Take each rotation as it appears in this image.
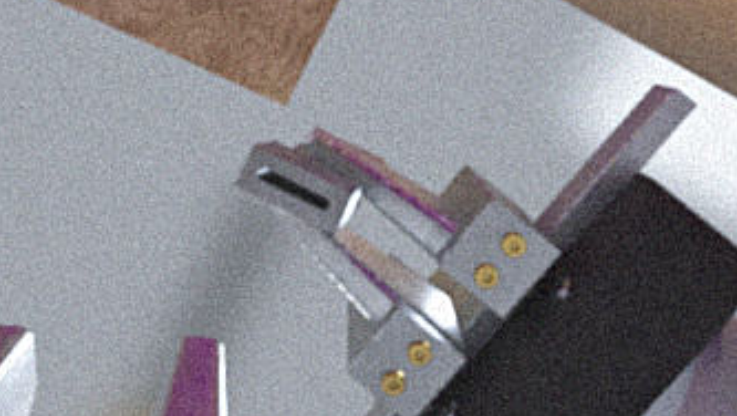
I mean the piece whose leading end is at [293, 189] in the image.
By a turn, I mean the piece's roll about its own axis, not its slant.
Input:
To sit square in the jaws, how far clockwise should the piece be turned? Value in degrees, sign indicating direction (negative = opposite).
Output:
14
